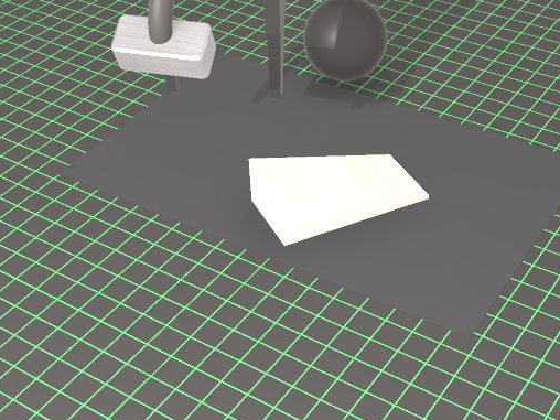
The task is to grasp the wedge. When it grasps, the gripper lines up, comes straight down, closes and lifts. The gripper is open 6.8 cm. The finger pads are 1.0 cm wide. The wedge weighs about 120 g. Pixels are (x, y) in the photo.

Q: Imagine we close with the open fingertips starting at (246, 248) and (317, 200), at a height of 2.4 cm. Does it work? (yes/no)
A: no
